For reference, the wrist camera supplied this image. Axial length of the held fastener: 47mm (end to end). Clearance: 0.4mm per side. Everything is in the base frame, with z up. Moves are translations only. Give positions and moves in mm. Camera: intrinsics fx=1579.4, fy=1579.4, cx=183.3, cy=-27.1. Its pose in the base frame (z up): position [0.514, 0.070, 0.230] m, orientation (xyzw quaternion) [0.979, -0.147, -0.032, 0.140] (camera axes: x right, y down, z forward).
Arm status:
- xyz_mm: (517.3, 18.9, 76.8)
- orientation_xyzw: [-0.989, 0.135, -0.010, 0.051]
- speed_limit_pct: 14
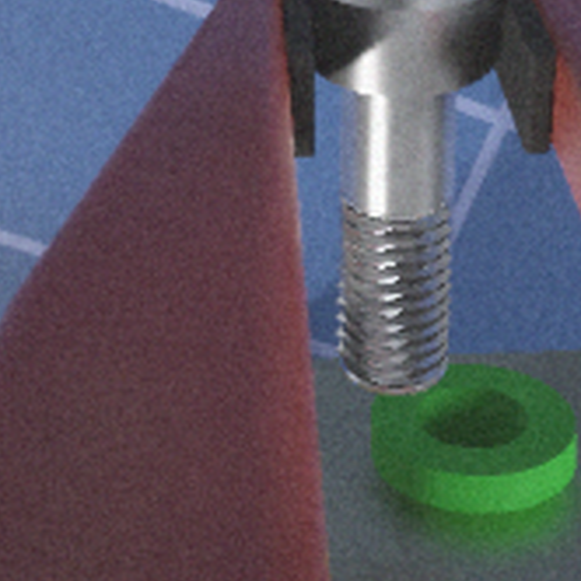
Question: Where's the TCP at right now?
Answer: (517.3, 18.9, 76.8)
